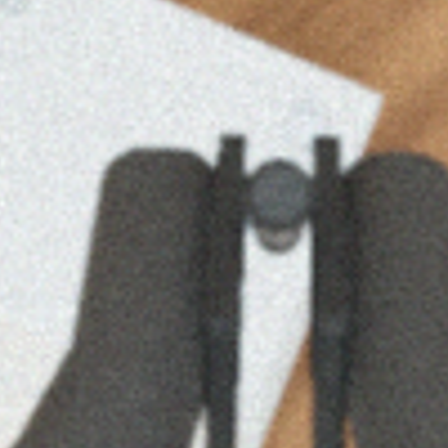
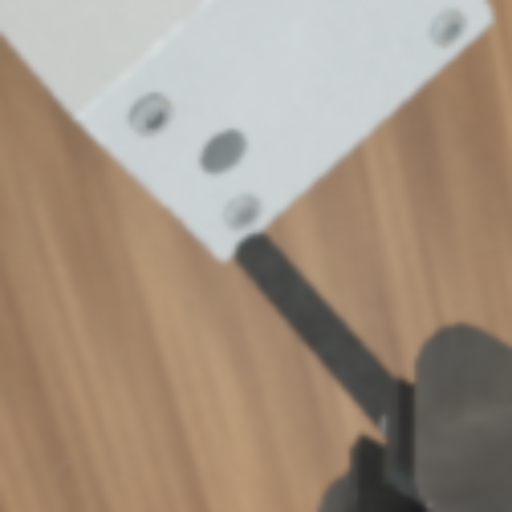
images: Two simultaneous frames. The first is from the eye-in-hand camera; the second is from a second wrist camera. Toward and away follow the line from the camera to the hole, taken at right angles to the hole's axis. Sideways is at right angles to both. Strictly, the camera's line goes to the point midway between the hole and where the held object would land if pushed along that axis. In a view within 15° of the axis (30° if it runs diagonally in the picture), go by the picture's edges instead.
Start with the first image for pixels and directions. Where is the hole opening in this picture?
(239, 201)
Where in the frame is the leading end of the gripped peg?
(278, 229)
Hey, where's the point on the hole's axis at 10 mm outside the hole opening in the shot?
(244, 176)
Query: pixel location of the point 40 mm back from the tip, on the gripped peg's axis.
(278, 201)
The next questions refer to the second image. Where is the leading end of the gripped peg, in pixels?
(249, 246)
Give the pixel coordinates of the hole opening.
(223, 152)
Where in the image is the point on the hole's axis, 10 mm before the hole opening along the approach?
(274, 208)
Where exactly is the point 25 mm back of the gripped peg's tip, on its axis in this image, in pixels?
(379, 395)
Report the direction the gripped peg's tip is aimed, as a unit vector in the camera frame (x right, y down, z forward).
[-0.53, -0.59, 0.61]
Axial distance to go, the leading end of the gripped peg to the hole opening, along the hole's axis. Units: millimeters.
14.3 mm
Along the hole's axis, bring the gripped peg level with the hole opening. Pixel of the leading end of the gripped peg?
(176, 162)
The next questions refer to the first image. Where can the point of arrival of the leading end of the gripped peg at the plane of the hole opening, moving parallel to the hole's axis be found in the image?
(268, 260)
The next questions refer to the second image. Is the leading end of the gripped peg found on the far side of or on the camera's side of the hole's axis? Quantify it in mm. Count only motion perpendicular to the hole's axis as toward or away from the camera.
Camera's side, 3.6 mm
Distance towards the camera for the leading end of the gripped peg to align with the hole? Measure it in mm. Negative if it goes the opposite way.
-3.6
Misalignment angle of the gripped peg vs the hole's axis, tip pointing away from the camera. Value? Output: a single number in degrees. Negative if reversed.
9
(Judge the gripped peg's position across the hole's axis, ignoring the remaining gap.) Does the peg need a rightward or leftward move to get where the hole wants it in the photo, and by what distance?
Rightward, 4.4 mm
